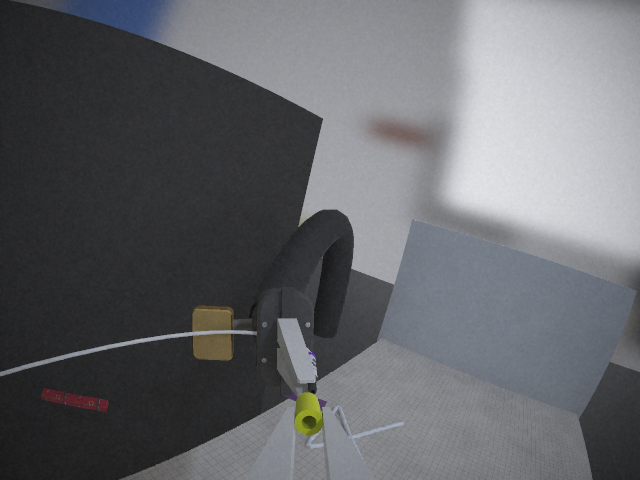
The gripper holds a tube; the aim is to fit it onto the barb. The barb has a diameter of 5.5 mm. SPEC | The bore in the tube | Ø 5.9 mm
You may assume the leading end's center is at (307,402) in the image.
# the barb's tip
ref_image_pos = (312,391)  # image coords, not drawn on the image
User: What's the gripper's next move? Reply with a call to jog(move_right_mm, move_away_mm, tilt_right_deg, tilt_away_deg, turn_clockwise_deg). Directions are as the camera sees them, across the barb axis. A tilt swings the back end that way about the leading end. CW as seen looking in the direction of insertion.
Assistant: jog(3.2, 5.3, -1, 13, 0)
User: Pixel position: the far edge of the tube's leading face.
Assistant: (307,413)
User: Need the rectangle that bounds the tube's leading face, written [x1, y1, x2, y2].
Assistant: [296, 392, 318, 413]
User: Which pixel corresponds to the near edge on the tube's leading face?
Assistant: (306,392)
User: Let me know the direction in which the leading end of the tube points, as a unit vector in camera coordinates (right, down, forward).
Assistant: [-0.05, 0.28, 0.96]
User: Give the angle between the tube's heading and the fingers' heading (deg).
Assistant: 14 deg
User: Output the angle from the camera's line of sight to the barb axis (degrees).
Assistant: 25 deg
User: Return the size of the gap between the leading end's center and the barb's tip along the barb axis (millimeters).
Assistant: 24.9 mm
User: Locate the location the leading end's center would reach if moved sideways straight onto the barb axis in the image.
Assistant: (314,411)
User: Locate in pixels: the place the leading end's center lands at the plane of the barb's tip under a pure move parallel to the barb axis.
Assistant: (306,384)
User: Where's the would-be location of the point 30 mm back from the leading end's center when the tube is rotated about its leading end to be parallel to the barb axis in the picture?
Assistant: (308,433)
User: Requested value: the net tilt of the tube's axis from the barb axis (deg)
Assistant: 13 deg
